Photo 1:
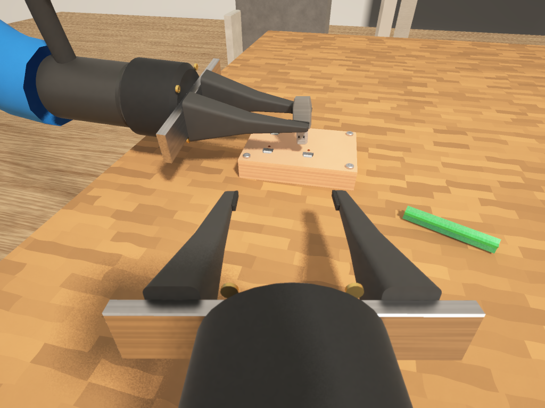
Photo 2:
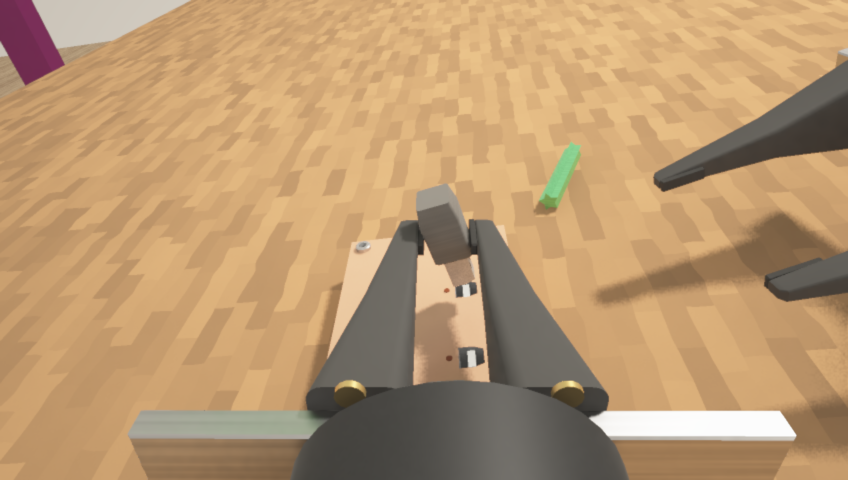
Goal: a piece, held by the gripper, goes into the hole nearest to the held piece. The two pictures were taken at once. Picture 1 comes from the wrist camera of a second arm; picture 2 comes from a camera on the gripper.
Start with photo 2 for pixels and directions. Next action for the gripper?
Tilt the piece's upper end 11 degrees right and 4 degrees away from the camera, pivoting on its tip. Move the piece 5.2 mm away from the camera. Then slide it straight in.
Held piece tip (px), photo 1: (301, 142)
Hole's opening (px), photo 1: (307, 154)
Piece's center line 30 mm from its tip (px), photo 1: (302, 101)
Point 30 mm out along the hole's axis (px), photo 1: (311, 117)
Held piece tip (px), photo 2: (463, 276)
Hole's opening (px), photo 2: (466, 288)
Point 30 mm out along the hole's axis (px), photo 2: (456, 215)
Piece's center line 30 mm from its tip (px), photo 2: (435, 204)
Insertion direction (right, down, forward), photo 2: [0.14, 0.82, 0.56]
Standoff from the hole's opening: 9.7 mm
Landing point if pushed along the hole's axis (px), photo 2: (466, 298)
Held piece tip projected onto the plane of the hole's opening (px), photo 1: (301, 154)
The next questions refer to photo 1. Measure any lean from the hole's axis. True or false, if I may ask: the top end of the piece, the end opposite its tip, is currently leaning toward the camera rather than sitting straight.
False
